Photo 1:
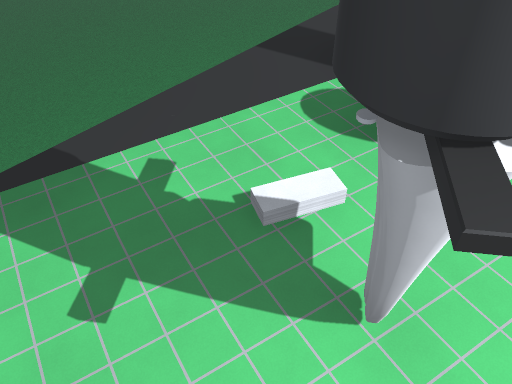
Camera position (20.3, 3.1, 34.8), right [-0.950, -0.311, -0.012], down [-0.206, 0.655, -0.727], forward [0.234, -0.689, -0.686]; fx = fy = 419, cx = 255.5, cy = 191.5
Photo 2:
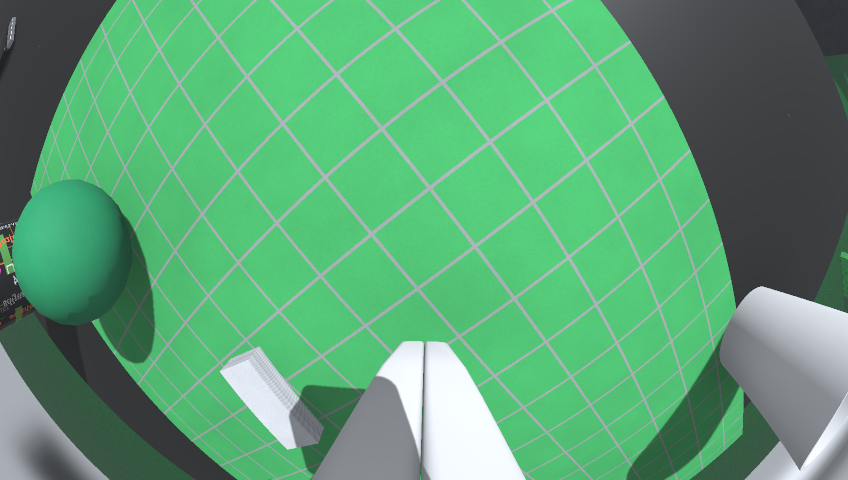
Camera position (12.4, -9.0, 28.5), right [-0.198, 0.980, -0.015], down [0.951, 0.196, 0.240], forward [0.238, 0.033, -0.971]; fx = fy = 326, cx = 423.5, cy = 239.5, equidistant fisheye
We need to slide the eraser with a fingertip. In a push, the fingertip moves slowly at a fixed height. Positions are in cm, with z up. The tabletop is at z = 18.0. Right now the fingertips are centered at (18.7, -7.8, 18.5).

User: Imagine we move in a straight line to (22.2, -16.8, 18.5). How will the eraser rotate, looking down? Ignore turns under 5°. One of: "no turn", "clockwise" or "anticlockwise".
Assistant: anticlockwise

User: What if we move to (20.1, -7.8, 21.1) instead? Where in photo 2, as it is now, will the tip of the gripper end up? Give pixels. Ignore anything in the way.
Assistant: (414, 425)
